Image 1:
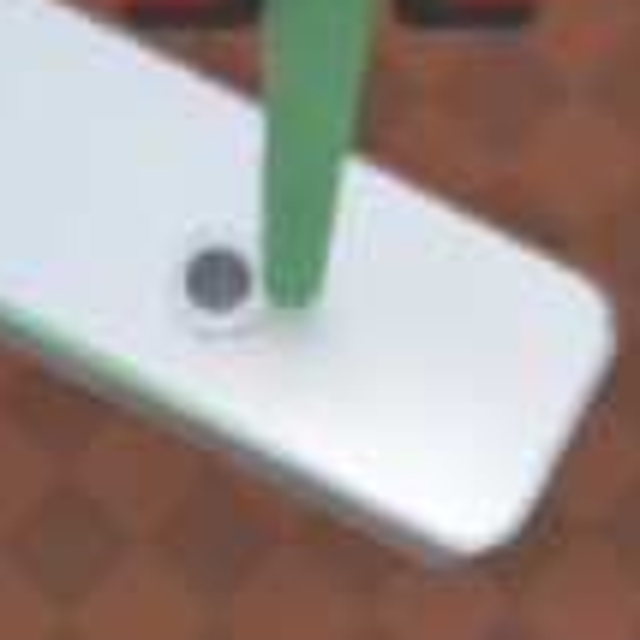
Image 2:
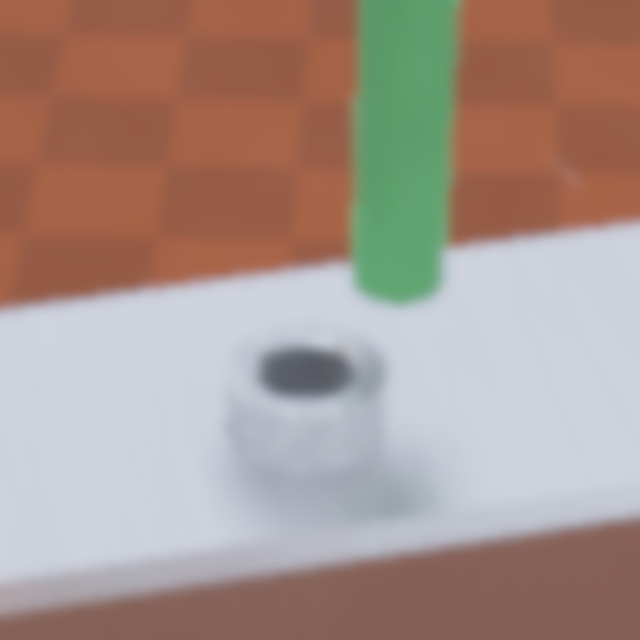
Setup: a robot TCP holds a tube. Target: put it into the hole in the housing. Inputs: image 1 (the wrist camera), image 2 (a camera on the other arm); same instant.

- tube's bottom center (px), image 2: [397, 280]
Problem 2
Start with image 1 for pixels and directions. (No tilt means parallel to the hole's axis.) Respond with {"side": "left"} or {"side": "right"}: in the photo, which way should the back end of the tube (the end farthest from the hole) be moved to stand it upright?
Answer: {"side": "left"}
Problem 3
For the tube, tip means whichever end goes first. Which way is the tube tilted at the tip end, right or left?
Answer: Left
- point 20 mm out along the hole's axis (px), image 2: [304, 146]
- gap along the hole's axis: 4.7 mm
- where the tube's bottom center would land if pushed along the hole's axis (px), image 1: [293, 286]
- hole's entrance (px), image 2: [305, 369]
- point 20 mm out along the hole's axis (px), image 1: [206, 239]
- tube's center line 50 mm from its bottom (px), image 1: [304, 152]
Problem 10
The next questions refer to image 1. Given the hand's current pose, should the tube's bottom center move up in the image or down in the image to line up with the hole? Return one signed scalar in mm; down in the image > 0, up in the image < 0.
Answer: -0.8
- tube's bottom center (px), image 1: [292, 278]
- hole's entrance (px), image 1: [217, 279]
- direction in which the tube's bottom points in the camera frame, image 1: [-0.04, 0.01, 1.00]
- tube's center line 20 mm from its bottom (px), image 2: [407, 49]
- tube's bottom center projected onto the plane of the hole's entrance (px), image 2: [397, 330]
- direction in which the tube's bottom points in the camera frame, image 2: [-0.02, 0.77, 0.63]
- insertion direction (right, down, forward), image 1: [-0.01, 0.00, 1.00]
